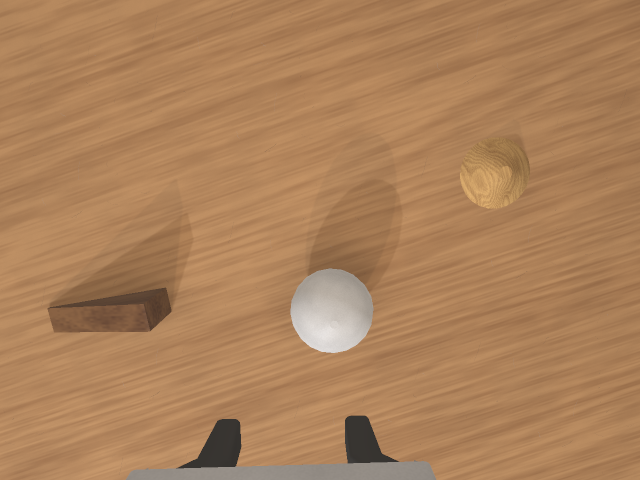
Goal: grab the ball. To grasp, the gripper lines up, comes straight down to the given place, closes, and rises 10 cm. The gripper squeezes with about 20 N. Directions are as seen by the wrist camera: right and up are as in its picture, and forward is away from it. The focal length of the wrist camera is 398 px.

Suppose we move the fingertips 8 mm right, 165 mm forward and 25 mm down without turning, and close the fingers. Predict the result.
The fingers miss it, and close on air.

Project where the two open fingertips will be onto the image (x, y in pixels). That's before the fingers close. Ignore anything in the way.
[290, 367] and [342, 365]

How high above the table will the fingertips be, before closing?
48 mm
